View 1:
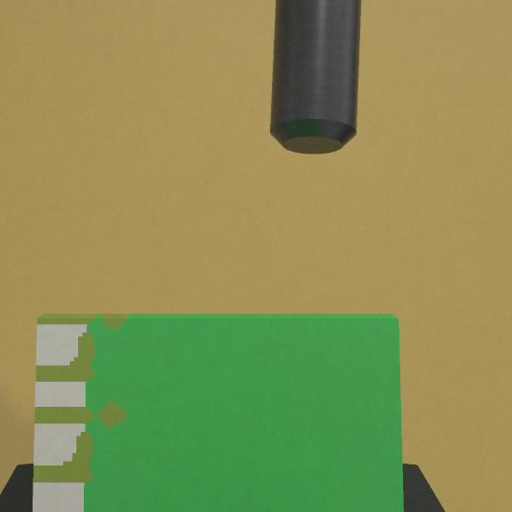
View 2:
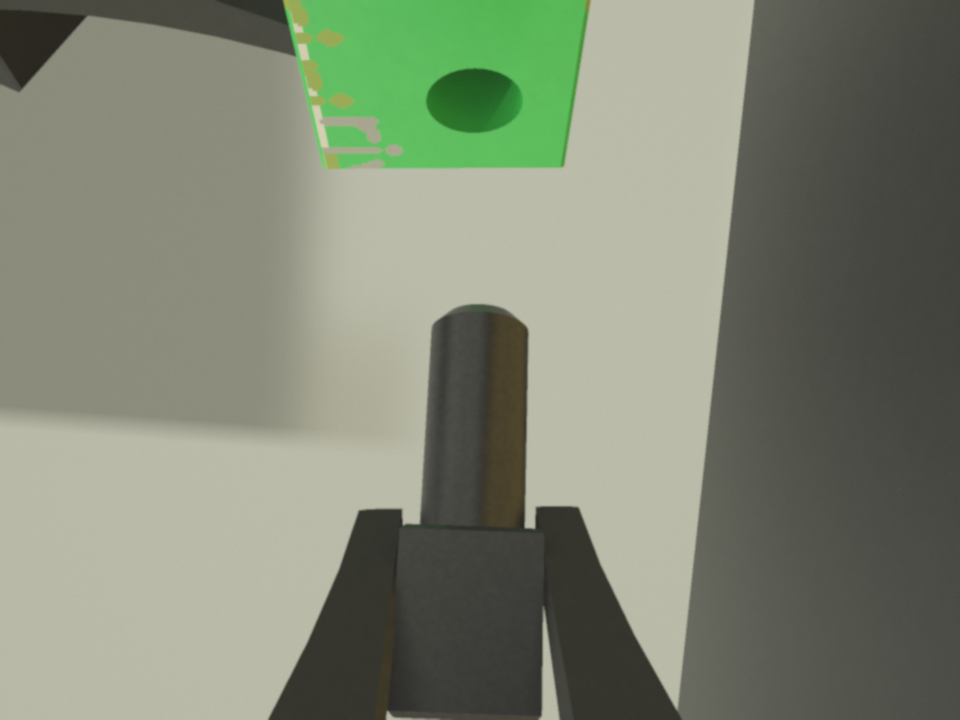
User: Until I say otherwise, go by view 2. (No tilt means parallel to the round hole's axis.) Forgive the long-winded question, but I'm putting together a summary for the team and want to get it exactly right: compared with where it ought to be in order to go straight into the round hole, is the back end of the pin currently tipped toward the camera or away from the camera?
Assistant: Away
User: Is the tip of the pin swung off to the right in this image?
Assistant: Yes.
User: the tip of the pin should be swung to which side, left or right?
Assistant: left
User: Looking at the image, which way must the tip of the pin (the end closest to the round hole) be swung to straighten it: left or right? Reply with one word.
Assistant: left
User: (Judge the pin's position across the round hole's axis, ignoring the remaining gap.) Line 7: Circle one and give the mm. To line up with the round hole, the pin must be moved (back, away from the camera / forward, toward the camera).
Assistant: Forward, toward the camera, 6.5 mm
